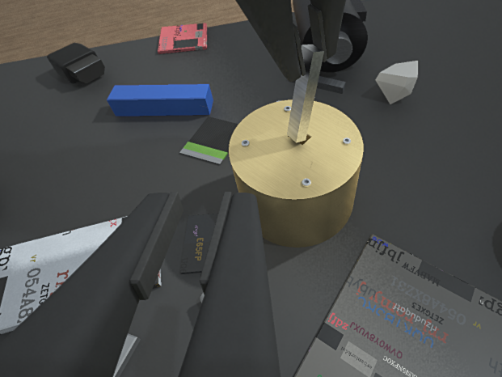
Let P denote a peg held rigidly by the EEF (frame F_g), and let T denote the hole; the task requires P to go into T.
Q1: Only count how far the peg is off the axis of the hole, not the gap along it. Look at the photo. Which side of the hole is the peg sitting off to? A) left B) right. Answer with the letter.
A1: A

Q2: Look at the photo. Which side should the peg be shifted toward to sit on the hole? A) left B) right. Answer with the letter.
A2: B

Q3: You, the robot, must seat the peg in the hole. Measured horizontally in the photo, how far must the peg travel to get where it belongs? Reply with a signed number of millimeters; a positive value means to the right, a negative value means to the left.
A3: +1.8 mm

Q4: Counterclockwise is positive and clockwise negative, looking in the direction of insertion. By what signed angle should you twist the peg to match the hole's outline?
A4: +15°

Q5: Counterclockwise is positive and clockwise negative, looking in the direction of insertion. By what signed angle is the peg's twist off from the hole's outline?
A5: -15°

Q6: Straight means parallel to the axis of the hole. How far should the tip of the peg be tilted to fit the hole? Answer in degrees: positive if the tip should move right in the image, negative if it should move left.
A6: +11°

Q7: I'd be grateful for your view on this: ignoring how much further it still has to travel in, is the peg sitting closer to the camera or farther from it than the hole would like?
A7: closer

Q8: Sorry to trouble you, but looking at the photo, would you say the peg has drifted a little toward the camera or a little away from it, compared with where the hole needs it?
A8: toward

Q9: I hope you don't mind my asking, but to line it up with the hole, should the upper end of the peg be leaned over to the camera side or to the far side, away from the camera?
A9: Camera side

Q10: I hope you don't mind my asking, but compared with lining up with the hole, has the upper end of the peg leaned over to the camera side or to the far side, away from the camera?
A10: Far side
